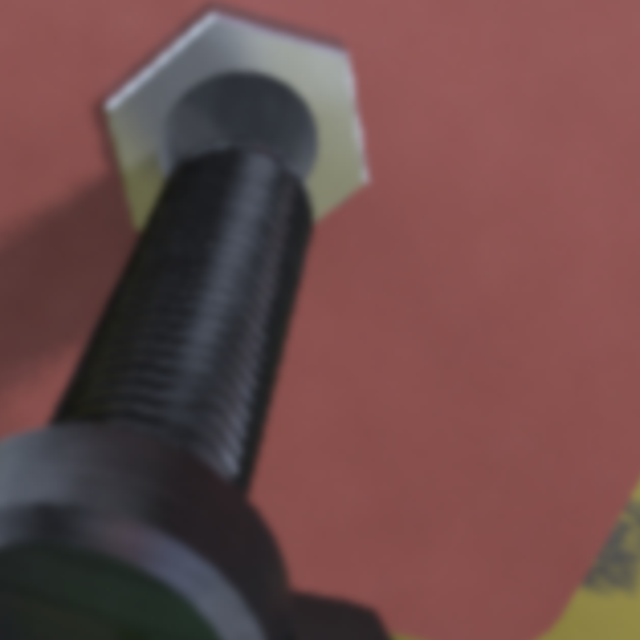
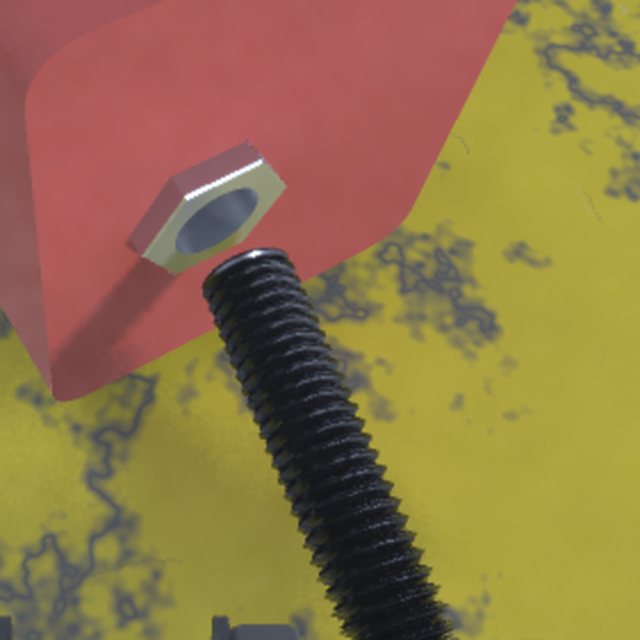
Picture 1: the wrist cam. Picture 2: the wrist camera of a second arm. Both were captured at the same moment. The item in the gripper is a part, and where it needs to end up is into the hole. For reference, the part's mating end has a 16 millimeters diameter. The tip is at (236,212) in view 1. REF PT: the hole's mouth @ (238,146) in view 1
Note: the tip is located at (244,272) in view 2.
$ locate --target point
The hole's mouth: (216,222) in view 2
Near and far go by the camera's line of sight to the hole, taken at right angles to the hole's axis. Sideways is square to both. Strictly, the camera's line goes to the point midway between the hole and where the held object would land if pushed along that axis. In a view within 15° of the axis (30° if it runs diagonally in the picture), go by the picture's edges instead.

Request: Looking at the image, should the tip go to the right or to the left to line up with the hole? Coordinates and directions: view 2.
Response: right
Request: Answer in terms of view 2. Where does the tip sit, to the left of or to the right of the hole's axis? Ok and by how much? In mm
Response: left, 1.1 mm
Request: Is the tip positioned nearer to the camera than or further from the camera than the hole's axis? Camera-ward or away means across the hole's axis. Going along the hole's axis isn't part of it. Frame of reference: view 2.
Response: further
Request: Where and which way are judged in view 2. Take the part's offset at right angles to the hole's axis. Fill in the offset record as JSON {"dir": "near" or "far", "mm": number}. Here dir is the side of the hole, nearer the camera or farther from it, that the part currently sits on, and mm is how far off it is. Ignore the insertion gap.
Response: {"dir": "far", "mm": 3.2}
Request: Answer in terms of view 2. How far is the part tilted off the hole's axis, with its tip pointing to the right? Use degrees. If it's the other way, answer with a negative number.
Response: 11
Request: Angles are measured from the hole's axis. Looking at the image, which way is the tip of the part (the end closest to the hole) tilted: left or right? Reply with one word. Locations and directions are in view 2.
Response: right
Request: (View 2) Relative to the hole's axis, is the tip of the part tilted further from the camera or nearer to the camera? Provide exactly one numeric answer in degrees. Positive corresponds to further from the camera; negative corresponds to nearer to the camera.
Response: 6
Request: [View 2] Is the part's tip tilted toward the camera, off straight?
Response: No.
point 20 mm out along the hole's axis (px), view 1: (256,230)
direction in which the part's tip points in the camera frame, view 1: [0.20, -0.46, 0.86]
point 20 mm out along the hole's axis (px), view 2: (284,315)
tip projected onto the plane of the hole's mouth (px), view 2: (215,232)
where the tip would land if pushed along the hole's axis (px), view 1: (229,175)
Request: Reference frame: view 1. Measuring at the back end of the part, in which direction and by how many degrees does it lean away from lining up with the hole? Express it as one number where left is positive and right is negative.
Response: +11°
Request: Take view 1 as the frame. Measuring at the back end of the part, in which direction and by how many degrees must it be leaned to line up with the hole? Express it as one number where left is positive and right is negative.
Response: -11°
